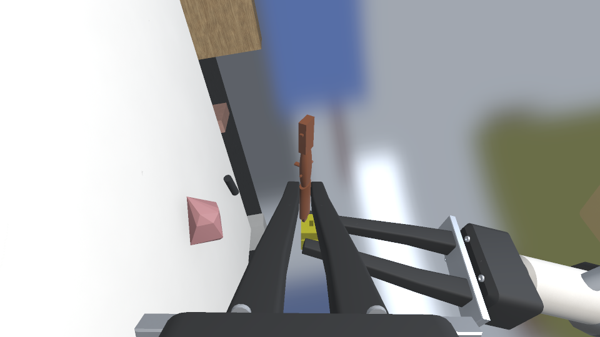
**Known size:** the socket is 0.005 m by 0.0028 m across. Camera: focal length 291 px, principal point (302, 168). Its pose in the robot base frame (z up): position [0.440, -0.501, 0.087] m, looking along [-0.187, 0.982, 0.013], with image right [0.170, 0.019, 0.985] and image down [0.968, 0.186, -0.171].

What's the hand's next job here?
Twist the gripped component 29° counterclockwise, as seen from its back end. Shift the gripped component 5.2 mm right and 1.4 mm closer to the camera. Then slide it straight in.
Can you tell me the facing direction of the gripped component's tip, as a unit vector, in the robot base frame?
[0.59, 0.80, -0.13]
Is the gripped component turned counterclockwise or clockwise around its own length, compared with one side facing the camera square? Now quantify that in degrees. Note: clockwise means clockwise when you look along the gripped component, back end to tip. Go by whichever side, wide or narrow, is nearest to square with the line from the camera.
Unclear from this view: somewhere between 35° clockwise and 13° counterclockwise. A closer look or another angle would help.
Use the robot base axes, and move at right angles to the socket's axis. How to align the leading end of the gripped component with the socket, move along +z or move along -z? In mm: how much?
+z, 4.8 mm
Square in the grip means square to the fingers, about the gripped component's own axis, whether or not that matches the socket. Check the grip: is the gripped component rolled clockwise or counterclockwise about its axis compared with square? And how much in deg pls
Hard to tell from this view: probably between 41° clockwise and 7° counterclockwise. I'd look again from closer, or from another side.
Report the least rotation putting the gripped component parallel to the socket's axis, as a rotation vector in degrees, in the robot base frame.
[0, 0, 0]
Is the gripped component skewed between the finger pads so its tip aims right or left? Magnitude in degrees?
0°
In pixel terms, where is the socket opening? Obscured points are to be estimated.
(311, 223)
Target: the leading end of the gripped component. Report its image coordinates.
(304, 219)
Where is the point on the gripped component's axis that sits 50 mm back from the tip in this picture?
(305, 171)
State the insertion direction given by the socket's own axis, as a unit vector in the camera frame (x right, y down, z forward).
[-0.01, 0.74, 0.67]
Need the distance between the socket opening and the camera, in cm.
22.3 cm
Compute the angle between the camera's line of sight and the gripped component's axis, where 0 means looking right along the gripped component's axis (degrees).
38°
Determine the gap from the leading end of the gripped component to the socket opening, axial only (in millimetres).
1.9 mm
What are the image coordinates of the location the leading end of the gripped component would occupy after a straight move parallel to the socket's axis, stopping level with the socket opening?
(304, 221)
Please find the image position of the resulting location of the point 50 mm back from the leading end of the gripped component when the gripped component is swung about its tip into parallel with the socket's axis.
(305, 171)
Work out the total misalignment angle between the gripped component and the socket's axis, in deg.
0°
